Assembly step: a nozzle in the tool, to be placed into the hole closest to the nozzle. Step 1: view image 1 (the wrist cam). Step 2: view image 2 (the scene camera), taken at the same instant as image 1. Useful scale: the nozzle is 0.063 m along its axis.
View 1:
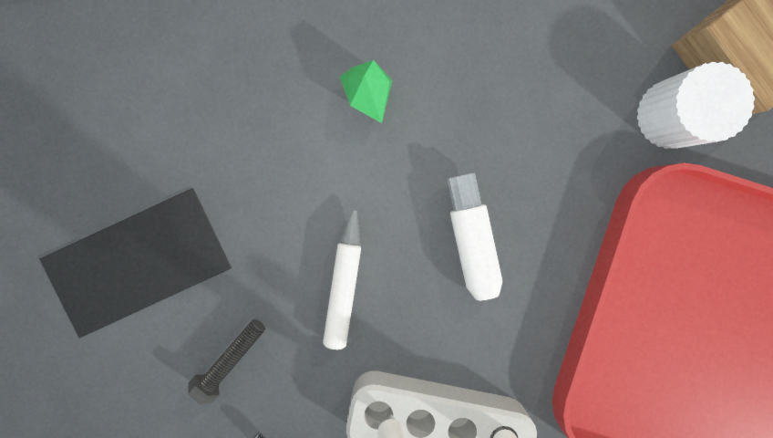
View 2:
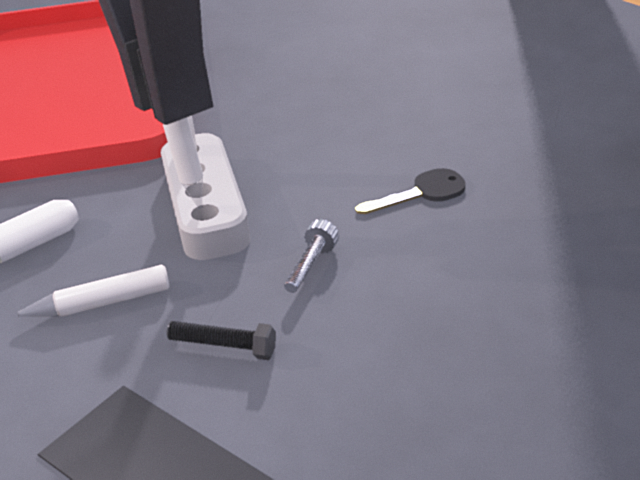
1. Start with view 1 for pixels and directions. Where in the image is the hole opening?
(378, 415)

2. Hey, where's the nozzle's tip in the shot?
(387, 414)

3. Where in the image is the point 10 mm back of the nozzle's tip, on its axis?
(389, 424)

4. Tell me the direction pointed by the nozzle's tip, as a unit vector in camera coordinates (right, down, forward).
[-0.07, 0.02, 1.00]

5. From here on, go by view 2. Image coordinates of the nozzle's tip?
(200, 208)

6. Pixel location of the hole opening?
(204, 212)

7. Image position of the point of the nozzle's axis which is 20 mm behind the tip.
(189, 170)

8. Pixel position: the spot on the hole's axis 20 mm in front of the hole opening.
(197, 175)

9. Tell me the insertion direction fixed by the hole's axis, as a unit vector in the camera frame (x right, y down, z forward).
[0.08, 0.79, 0.60]

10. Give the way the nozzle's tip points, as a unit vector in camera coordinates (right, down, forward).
[0.16, 0.80, 0.58]

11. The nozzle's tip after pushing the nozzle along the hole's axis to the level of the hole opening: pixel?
(200, 208)

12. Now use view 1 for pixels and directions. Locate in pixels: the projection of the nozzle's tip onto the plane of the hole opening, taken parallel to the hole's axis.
(387, 413)

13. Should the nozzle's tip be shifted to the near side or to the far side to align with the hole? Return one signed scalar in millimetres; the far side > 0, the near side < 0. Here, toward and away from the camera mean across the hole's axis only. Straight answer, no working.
1

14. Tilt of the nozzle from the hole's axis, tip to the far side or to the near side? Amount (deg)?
4° to the far side

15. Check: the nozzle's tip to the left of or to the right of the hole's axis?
Right

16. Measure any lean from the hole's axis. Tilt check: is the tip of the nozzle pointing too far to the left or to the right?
left

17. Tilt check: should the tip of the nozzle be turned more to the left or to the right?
right

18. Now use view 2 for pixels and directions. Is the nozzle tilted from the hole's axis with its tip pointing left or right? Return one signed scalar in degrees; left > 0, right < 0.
-4
